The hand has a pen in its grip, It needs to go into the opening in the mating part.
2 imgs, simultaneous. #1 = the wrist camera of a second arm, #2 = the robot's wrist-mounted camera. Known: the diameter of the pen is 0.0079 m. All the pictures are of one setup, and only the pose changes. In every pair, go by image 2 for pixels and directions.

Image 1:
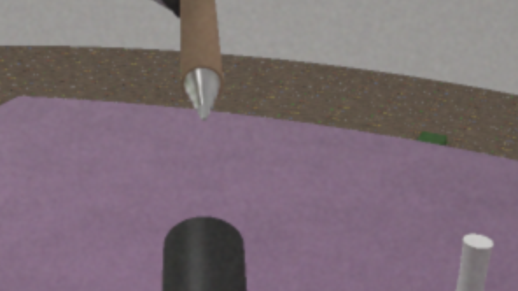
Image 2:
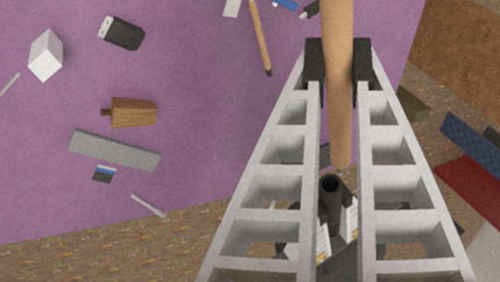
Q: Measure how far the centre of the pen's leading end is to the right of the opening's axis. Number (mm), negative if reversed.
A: +5

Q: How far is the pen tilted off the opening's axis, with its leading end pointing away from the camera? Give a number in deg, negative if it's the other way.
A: -1

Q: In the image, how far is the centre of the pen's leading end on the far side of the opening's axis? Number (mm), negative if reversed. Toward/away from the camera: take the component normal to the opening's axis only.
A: -6

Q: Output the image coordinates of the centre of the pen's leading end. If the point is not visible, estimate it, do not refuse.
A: [340, 174]

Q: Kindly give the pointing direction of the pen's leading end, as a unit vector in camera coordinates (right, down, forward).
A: [0.05, 0.57, 0.82]

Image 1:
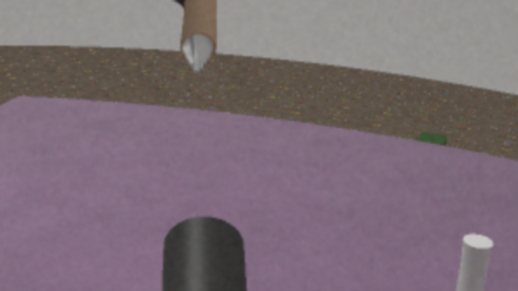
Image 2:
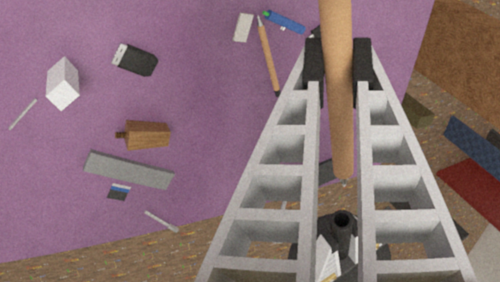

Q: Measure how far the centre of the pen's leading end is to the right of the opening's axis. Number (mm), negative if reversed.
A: 0

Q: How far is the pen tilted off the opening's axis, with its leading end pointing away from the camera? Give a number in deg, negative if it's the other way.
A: -5

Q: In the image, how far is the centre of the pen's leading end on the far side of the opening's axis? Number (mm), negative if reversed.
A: -2

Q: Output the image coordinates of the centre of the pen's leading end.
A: [344, 186]

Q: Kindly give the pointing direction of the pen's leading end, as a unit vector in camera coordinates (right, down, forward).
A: [0.07, 0.64, 0.77]

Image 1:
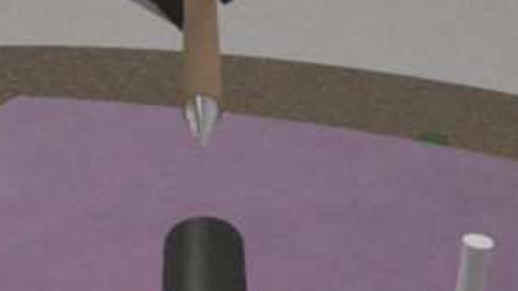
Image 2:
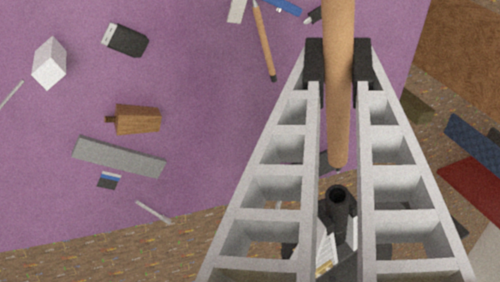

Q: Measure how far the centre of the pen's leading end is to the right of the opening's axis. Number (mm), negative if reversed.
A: 0

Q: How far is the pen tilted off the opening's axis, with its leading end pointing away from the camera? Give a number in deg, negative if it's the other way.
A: 0

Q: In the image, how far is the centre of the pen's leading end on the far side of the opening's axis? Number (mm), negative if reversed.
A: 0

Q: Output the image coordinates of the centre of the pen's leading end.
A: [337, 172]

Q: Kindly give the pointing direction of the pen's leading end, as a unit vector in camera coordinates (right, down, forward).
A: [0.03, 0.56, 0.83]

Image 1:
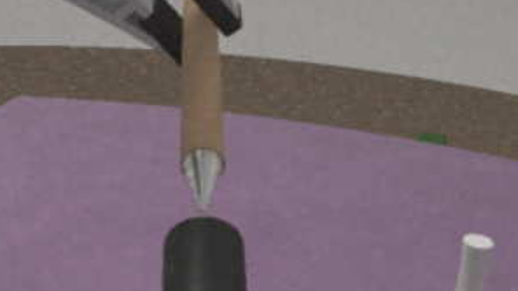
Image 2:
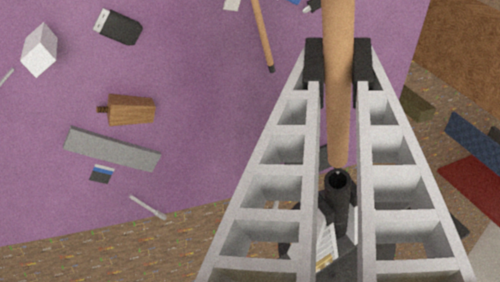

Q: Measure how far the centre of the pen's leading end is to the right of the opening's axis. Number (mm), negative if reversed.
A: 0

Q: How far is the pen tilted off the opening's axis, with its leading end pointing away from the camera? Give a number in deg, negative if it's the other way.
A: 0

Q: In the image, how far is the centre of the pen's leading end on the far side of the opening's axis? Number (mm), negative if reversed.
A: 0

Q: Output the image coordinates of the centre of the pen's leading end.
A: [337, 172]

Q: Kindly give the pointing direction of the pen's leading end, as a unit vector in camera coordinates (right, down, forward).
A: [0.03, 0.56, 0.83]
